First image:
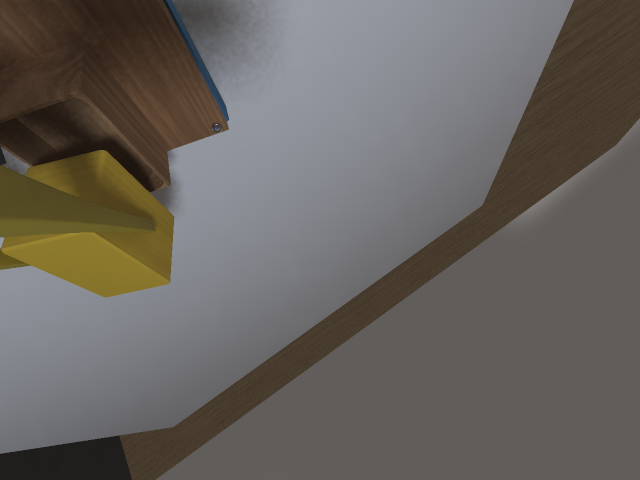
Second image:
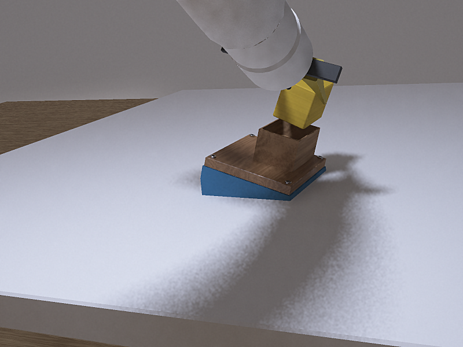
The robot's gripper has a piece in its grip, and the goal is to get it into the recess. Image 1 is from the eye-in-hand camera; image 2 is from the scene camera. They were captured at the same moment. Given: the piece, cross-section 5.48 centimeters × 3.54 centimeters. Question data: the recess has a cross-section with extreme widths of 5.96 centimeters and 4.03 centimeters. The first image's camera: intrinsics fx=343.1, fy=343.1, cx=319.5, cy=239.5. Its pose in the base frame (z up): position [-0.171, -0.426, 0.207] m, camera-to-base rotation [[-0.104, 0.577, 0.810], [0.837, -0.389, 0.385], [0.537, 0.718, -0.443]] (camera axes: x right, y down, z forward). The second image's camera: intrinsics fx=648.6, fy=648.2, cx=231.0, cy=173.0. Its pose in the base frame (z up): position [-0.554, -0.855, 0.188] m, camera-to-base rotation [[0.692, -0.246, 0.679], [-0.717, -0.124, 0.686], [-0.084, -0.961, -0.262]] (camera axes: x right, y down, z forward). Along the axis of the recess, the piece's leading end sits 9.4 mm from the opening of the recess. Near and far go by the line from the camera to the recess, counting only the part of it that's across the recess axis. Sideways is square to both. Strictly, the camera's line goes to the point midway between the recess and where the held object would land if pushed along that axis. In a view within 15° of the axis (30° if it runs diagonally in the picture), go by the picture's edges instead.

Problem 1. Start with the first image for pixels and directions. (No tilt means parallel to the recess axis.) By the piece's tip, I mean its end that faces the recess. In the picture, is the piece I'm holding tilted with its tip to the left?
No

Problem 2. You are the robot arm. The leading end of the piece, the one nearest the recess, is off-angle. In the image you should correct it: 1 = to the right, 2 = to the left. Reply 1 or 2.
2

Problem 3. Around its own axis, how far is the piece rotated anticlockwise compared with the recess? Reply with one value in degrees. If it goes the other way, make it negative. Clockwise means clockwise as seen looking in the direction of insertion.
0

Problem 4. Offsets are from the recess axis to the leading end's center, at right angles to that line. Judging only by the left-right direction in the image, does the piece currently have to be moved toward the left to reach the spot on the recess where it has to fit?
Yes

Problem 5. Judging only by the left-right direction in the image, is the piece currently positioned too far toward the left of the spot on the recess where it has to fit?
No

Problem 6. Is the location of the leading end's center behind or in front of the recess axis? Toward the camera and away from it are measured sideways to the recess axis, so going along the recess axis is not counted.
Behind

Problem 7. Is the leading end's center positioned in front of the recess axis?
No

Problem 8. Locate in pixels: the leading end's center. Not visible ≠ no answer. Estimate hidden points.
(111, 195)

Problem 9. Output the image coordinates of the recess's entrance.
(89, 161)

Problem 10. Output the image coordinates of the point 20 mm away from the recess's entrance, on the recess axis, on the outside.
(88, 196)

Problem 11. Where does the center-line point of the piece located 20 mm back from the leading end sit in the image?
(104, 230)

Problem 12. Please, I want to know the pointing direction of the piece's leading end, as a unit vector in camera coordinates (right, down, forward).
[-0.15, -0.86, 0.48]

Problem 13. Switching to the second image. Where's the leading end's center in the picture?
(297, 116)

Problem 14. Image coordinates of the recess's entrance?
(290, 128)

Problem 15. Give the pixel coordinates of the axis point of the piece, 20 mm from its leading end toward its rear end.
(303, 99)

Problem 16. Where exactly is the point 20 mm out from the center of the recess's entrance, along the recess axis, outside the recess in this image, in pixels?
(294, 109)

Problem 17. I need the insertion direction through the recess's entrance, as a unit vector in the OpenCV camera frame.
[-0.17, 0.91, 0.38]

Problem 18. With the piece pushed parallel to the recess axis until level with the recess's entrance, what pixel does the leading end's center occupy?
(295, 125)

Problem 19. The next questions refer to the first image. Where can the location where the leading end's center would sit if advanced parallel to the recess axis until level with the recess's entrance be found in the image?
(110, 180)
